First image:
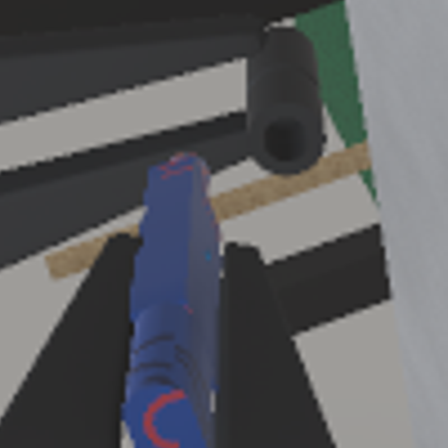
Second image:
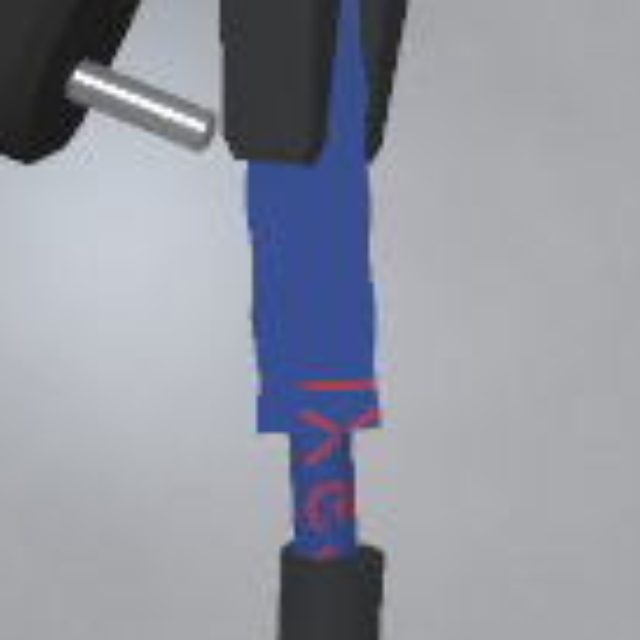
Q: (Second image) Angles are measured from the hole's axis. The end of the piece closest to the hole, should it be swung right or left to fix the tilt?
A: It should be swung left.

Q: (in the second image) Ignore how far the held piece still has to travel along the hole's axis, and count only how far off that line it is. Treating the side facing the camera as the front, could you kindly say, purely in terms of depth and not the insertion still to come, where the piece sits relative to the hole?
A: In front of it

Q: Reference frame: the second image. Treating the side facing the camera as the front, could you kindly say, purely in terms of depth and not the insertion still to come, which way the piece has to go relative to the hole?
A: Toward the back

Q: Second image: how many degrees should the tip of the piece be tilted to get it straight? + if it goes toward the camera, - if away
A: -3°

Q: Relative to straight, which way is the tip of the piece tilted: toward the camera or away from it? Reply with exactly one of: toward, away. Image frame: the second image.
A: toward
